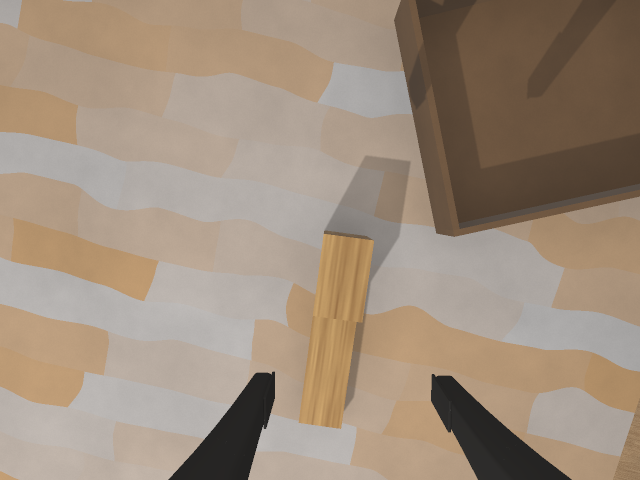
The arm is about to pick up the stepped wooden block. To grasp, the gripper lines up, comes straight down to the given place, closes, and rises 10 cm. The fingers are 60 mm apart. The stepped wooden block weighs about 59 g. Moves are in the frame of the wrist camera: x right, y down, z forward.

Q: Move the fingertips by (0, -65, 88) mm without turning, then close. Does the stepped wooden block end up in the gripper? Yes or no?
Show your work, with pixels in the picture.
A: Open fingertips: (292, 226) and (385, 227)
Their height above the table: 22 mm
Way in: clear.
The fingers overlap it by 19 mm from their tips.
They meet a corner or a slope.
That's too steep for friction to hold.
Answer: No
